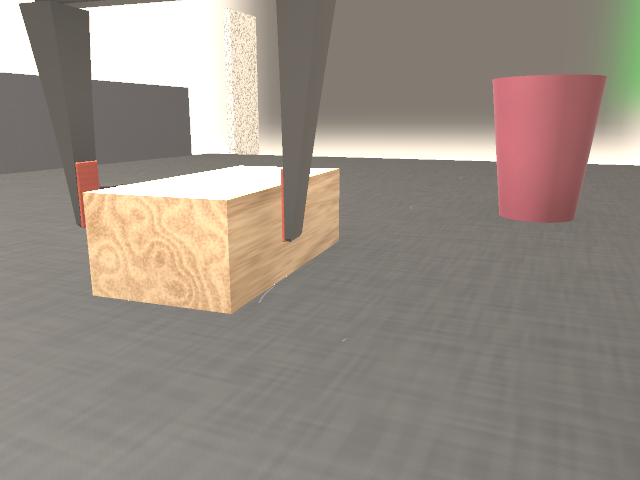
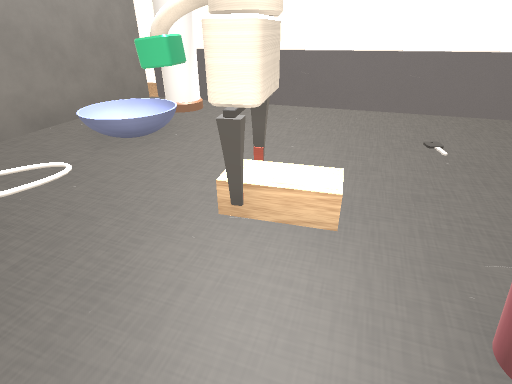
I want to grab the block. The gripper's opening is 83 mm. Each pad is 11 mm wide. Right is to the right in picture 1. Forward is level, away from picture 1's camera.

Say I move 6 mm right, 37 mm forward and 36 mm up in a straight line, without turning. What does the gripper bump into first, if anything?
Nothing
